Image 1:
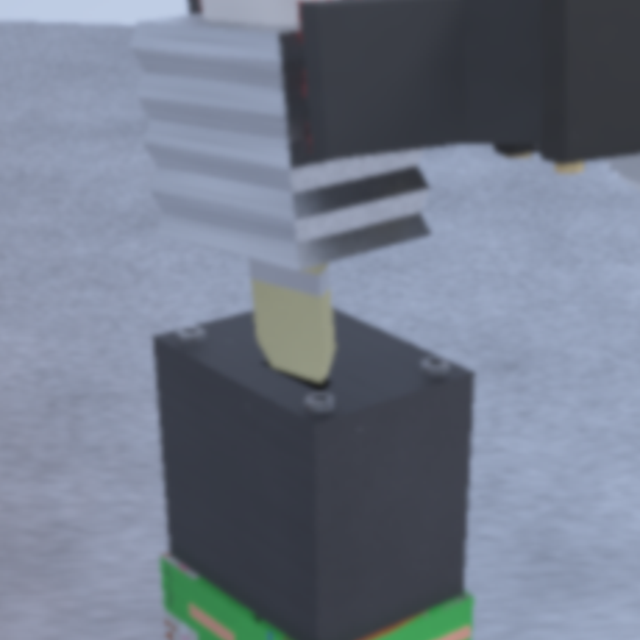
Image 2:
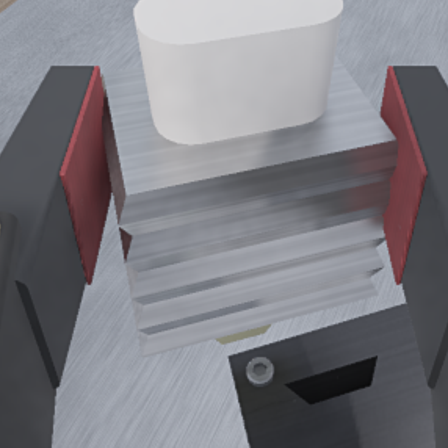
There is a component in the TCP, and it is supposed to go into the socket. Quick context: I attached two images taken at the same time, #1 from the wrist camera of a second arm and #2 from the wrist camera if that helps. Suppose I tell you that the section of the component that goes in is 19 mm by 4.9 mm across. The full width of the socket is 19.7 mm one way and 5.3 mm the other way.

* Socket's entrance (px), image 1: (301, 374)
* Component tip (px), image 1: (304, 372)
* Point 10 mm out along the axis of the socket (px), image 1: (300, 324)
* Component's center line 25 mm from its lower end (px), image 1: (290, 227)
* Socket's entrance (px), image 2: (336, 382)
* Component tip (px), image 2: (241, 331)
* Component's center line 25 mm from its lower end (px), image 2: (240, 249)
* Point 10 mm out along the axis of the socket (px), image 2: (335, 356)
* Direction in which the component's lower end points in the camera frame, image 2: [0.00, 0.80, 0.60]
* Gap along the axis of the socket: 8.4 mm
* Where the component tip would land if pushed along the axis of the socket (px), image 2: (245, 353)
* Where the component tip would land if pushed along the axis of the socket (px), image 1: (304, 416)
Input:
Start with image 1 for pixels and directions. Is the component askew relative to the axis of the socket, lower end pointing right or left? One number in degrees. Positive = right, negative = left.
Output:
4
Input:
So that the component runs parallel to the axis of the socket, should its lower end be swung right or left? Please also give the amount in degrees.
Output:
4° left
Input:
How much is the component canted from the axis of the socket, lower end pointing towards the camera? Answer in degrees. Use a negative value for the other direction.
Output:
5
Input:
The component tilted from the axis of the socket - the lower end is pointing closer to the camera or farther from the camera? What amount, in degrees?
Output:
5° closer
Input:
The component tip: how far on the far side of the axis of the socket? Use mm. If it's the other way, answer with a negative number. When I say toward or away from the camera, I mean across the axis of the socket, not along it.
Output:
-19.0
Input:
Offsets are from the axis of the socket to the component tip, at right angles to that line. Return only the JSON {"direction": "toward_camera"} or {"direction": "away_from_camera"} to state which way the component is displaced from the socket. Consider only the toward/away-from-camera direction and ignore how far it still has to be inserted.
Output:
{"direction": "toward_camera"}
